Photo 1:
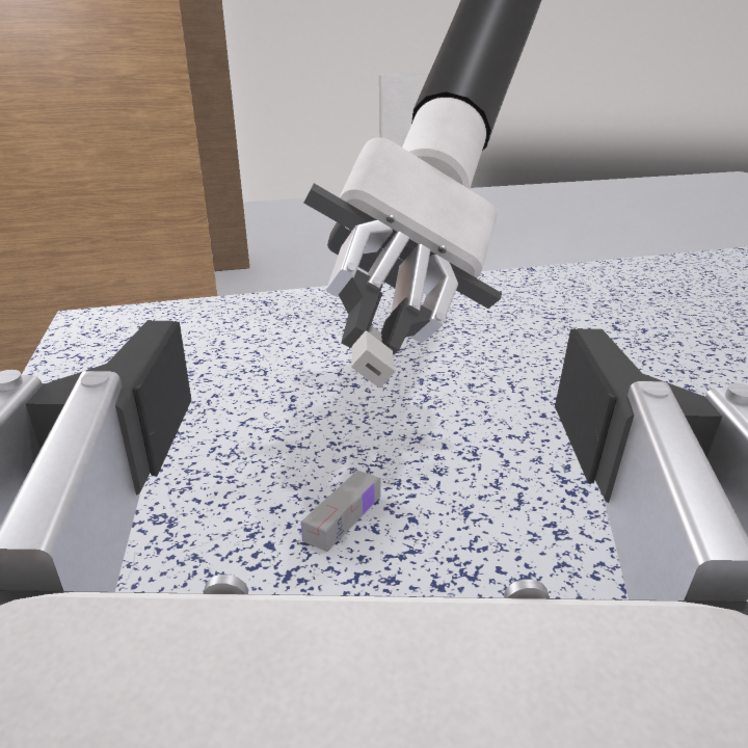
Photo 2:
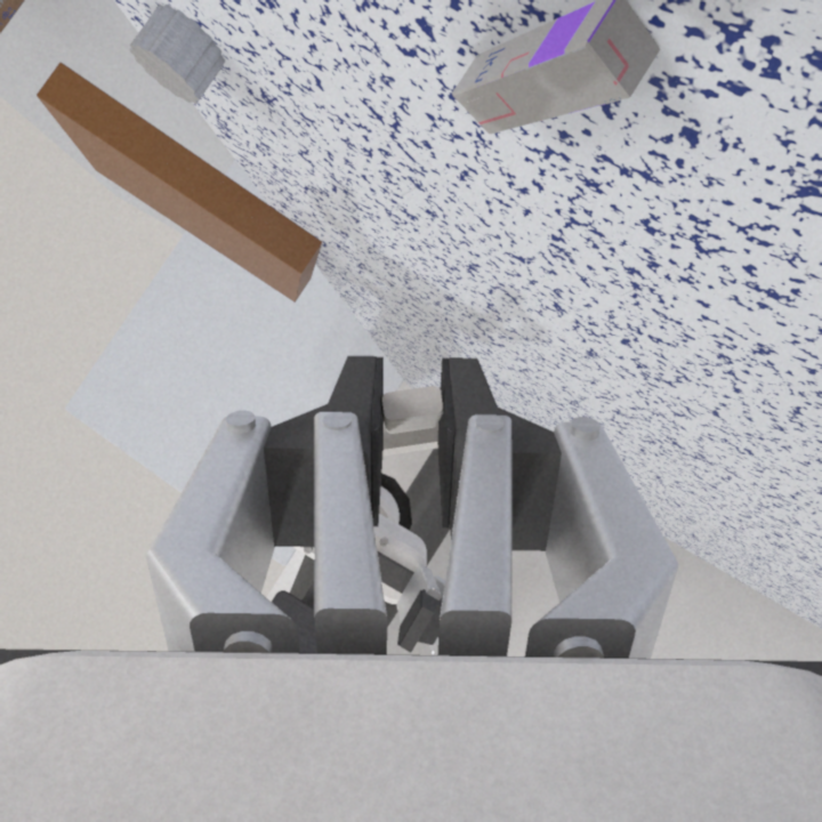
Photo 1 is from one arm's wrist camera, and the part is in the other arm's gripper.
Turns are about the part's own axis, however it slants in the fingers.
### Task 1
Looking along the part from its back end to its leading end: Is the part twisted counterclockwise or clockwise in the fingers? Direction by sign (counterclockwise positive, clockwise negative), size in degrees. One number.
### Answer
10
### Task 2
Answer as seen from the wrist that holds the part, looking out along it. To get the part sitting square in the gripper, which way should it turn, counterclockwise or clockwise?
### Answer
Clockwise
